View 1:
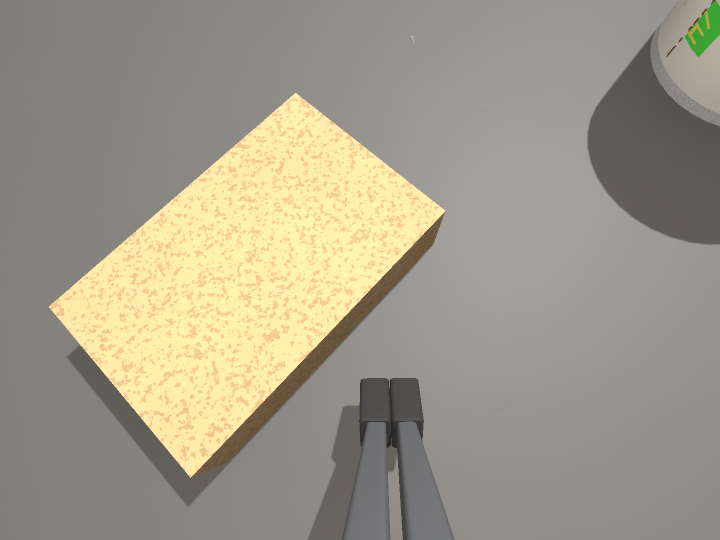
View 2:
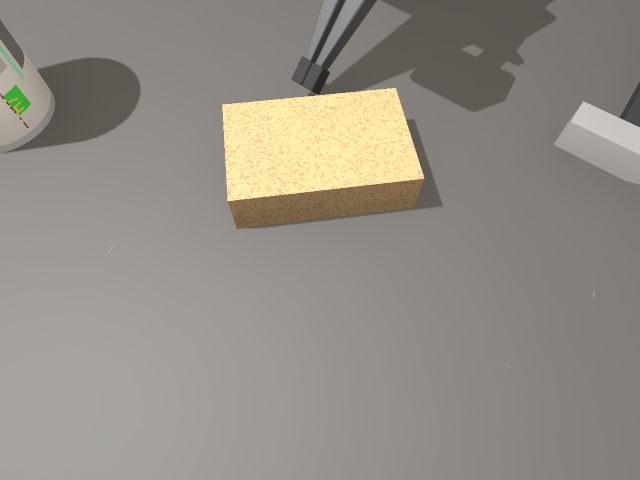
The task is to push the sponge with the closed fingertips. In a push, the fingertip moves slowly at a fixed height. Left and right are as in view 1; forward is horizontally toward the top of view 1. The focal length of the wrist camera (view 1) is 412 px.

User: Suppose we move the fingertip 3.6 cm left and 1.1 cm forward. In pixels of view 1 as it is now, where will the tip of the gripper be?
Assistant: (268, 354)

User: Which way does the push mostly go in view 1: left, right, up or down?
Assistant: left

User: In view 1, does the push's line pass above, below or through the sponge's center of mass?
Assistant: Below it

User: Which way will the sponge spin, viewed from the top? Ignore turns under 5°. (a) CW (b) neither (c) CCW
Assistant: a
